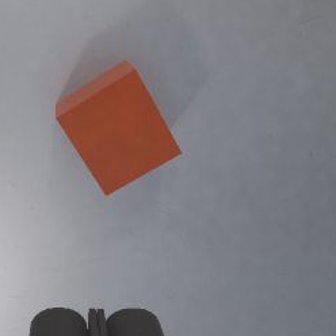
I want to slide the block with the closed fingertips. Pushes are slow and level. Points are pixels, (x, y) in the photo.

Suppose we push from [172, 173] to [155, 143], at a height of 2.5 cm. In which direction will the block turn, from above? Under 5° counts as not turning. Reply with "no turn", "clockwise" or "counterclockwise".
counterclockwise
